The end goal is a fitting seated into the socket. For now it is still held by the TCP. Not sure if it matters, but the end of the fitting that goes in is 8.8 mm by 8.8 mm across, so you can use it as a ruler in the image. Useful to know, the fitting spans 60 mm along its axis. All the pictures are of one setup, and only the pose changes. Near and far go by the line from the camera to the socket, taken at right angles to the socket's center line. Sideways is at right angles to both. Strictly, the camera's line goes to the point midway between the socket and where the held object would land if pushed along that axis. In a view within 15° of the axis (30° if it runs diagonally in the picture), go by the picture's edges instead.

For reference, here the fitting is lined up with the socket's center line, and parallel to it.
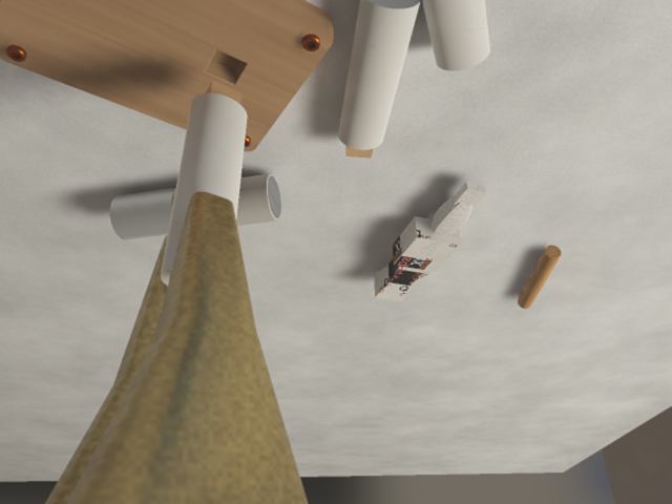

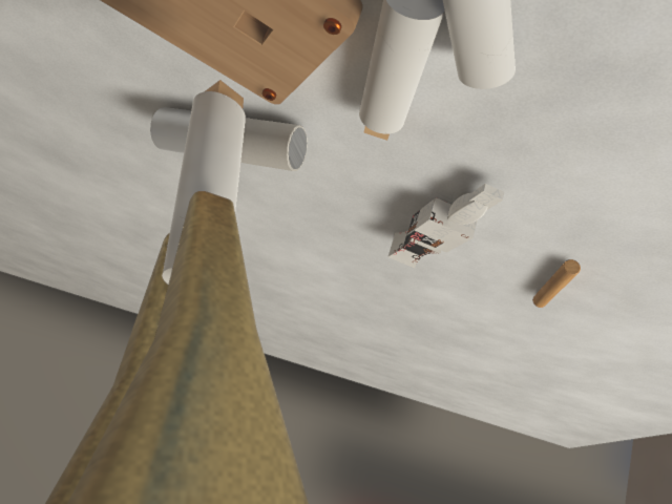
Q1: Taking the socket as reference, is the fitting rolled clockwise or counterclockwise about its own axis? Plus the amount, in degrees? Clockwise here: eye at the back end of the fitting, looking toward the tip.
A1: Clockwise, 19°

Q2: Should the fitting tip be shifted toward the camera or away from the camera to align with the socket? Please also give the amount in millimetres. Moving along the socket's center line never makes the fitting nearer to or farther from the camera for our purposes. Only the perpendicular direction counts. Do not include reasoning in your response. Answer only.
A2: 0.0 mm

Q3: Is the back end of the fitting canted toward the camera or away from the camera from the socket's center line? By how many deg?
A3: Toward, 18°

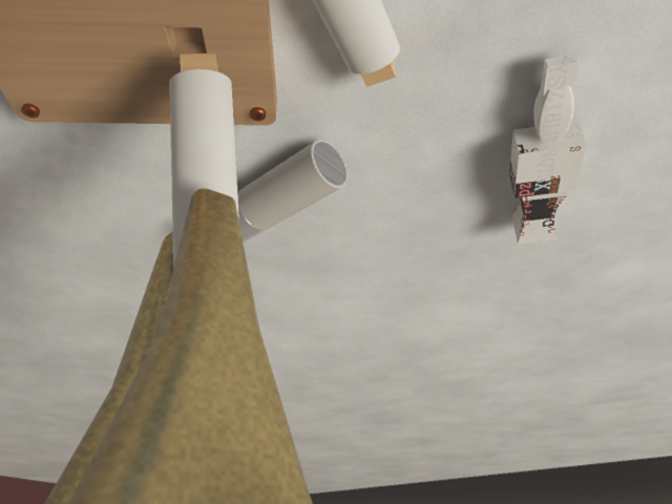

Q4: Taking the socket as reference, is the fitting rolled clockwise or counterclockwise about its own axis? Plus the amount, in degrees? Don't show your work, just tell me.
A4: Clockwise, 3°

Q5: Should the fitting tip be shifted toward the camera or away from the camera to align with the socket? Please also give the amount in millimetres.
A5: Away, 1.7 mm

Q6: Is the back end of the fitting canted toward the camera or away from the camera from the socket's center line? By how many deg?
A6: Away, 13°

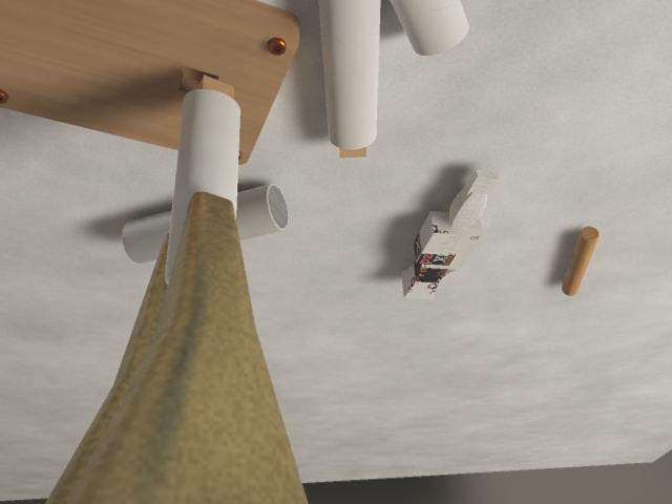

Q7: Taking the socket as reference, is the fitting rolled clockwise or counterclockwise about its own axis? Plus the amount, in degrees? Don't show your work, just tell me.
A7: Clockwise, 9°

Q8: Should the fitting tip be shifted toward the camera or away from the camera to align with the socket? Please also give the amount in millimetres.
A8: Away, 3.7 mm

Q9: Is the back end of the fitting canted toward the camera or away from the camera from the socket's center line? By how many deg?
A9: Away, 2°

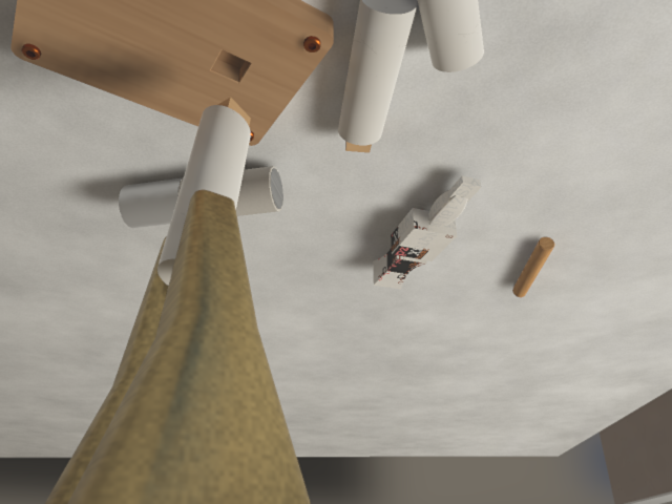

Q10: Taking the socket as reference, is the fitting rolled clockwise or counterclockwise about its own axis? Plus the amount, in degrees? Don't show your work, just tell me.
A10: Clockwise, 25°

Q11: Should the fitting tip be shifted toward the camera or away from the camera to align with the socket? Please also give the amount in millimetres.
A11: Toward, 0.4 mm

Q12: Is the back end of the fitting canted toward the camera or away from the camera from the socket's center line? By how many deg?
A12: Toward, 9°

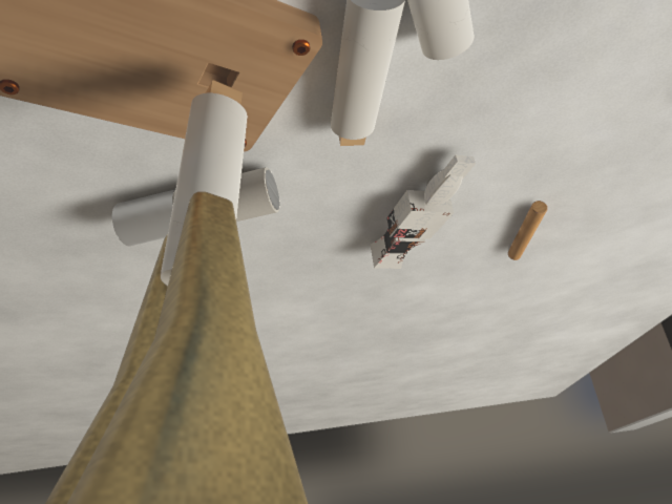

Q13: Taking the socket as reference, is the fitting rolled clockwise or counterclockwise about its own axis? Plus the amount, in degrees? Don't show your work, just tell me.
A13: Clockwise, 1°

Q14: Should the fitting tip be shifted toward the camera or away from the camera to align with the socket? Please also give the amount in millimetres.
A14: Away, 4.4 mm

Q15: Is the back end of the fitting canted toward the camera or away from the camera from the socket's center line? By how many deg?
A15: Toward, 4°

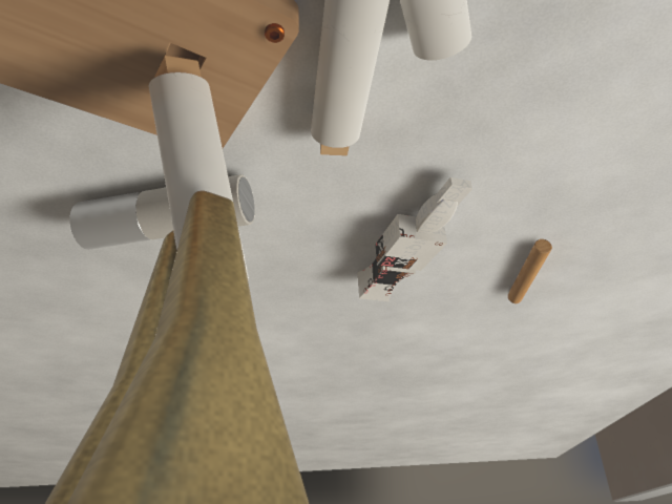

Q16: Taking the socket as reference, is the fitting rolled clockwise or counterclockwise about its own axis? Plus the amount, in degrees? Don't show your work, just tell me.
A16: 0°

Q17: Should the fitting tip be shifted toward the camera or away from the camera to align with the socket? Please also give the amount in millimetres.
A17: Away, 0.4 mm

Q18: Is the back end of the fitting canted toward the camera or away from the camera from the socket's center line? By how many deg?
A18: Away, 10°

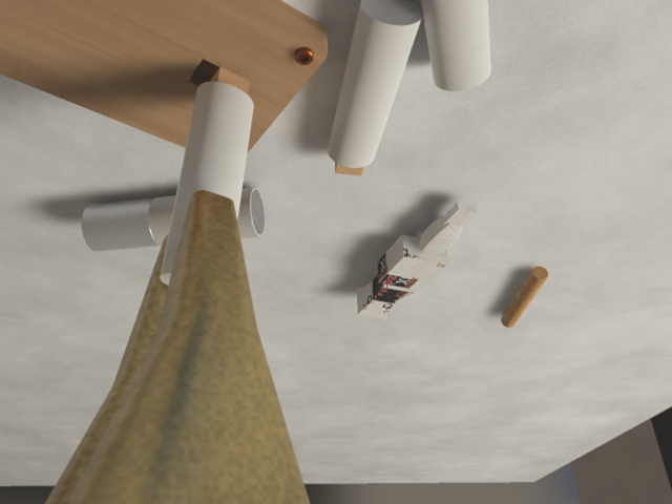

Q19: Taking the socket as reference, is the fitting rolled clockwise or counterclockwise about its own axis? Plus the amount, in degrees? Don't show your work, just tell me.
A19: 0°

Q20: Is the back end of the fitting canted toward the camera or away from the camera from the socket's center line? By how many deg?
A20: Away, 7°
